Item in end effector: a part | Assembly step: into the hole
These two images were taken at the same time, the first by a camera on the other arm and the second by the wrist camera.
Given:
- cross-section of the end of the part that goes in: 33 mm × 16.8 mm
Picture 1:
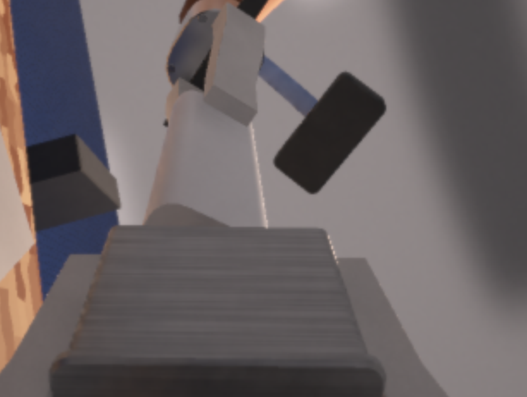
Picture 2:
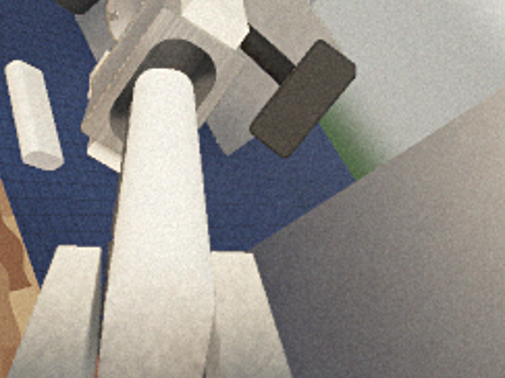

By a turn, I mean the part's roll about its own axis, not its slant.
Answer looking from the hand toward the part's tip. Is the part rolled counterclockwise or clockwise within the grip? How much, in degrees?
Clockwise, 4 degrees
